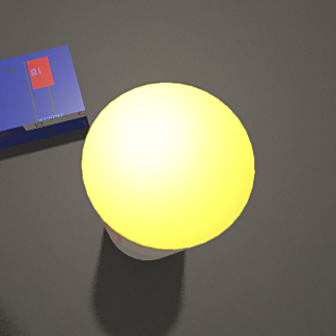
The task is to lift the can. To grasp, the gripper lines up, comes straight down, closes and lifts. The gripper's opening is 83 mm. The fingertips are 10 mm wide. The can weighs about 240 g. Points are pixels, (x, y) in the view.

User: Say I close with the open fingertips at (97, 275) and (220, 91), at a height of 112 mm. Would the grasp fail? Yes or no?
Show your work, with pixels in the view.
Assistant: Way in: clear.
The fingers overlap it by 22 mm from their tips.
Width at the pads: 52 mm
Once gripped, the pads press on it head-on.
Weight: about 240 g
Center of mass: (153, 201), 1 mm horizontally from the middle of where it's gripped
The pads can hold that.
Answer: No
